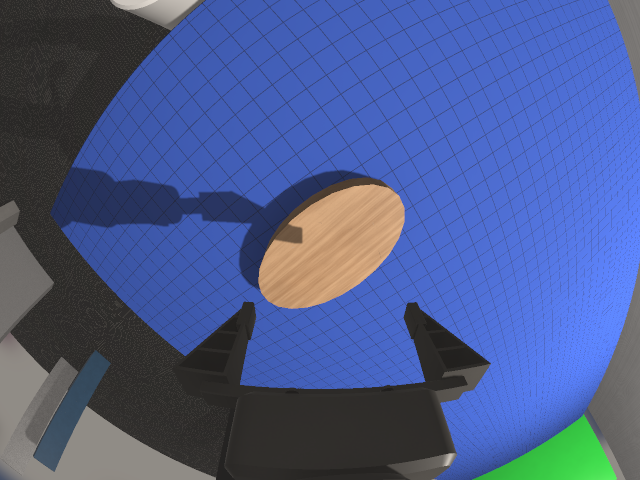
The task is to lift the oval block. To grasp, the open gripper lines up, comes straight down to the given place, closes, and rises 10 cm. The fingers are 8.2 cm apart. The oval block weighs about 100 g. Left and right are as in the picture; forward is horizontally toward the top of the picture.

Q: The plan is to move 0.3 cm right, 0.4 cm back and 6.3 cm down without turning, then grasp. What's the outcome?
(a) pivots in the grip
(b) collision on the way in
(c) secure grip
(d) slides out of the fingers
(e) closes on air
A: e

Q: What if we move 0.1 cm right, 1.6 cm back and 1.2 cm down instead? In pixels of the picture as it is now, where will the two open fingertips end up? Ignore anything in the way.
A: [263, 317] and [396, 317]

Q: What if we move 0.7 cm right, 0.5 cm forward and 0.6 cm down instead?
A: [269, 295] and [416, 295]
